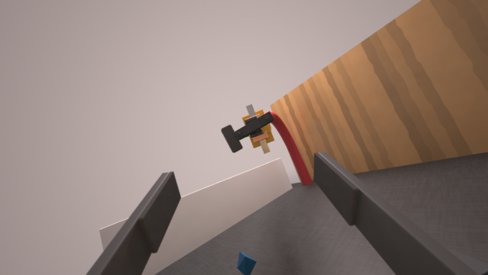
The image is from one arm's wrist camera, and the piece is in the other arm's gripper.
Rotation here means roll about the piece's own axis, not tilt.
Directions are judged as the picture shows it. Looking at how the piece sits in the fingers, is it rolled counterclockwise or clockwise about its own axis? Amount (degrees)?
9 degrees counterclockwise

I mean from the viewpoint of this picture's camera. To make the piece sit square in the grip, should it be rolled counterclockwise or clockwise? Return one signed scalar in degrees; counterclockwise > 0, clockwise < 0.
-9

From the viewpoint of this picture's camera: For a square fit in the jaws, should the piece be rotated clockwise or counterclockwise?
Clockwise
